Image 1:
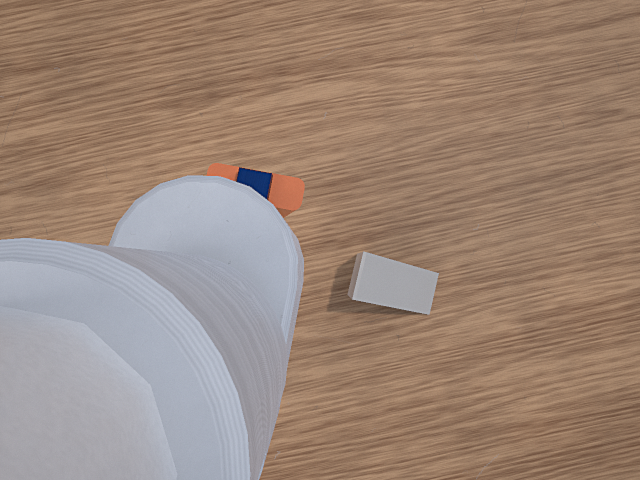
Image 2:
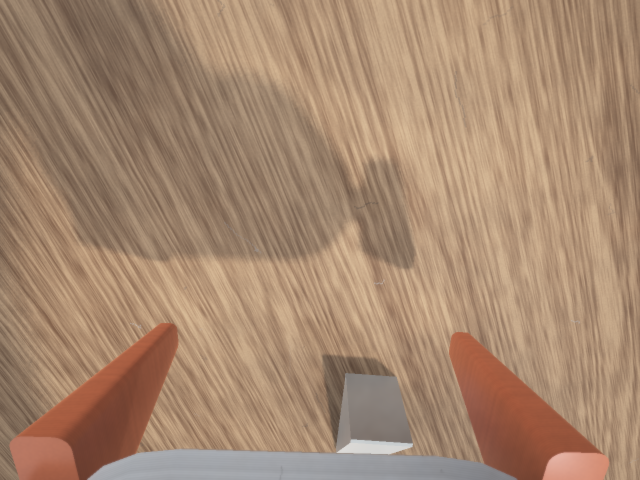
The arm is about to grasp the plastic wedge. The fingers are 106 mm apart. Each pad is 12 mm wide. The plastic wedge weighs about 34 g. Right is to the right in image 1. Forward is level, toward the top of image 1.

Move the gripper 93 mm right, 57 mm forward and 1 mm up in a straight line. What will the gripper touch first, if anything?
Nothing
